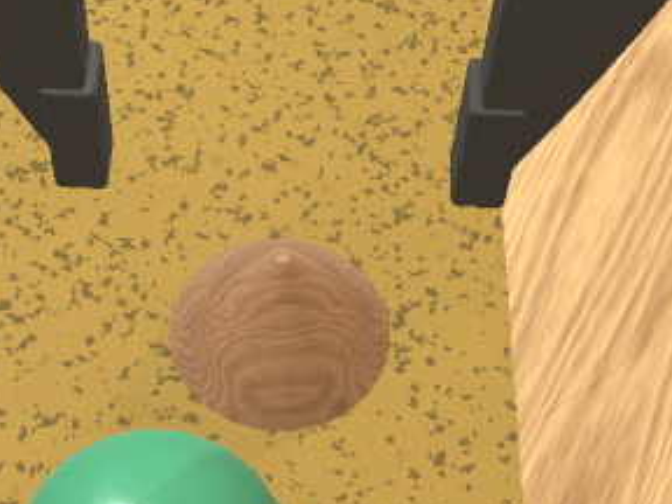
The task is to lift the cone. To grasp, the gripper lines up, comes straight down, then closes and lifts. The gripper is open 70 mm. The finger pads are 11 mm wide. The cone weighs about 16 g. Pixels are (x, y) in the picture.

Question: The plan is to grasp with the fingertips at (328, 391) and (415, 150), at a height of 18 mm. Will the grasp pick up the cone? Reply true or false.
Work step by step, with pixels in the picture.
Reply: Way in: clear.
The fingers overlap it by 1 mm from their tips.
They only catch its edge, so the first finger pushes it aside.
Answer: false
